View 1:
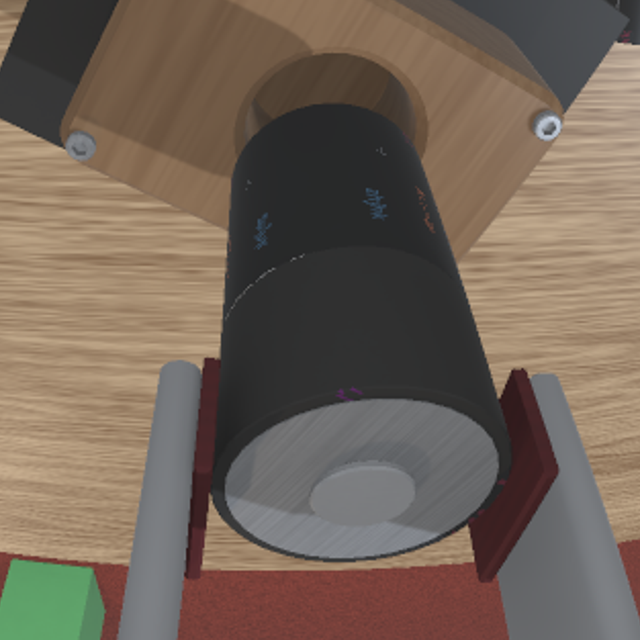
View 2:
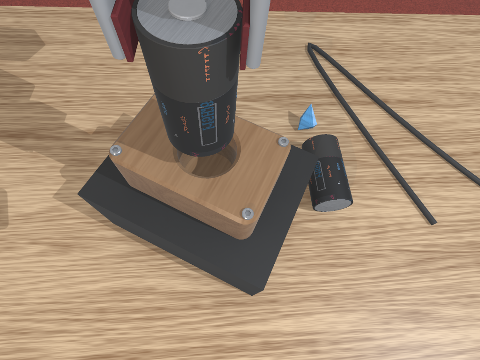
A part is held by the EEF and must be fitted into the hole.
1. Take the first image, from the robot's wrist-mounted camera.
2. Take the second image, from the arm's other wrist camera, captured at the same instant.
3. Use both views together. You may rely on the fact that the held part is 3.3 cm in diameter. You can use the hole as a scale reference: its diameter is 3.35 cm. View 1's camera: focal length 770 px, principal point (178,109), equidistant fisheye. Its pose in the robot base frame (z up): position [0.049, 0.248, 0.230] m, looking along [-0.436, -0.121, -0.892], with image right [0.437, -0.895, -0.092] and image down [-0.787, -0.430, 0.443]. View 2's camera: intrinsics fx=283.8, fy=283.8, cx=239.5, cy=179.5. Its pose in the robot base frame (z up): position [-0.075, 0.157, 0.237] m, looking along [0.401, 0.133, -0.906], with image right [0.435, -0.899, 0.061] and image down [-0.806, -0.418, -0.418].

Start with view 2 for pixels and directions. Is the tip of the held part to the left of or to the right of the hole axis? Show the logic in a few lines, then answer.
Tip at (200,128), hole at (207,147)
Gap along the axis ≈ 18.5 mm
Pushed straight in, it lands at (203,147)
Its miss has a component of 4.1 px left
Scale that way ≈ 1.82 px/mm
Offset = 4.1 / 1.82 = 2.3 mm
Answer: left
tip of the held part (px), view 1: (327,189)
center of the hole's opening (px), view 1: (331,138)
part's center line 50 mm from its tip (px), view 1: (355,415)
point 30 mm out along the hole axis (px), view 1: (347,229)
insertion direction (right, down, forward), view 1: [0.09, -0.44, 0.89]
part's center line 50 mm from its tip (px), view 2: (191,40)
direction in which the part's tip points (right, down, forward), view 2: [-0.06, 0.42, 0.91]
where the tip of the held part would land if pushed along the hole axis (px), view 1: (320,137)
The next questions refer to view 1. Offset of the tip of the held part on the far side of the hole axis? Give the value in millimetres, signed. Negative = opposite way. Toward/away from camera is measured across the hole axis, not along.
-0.6
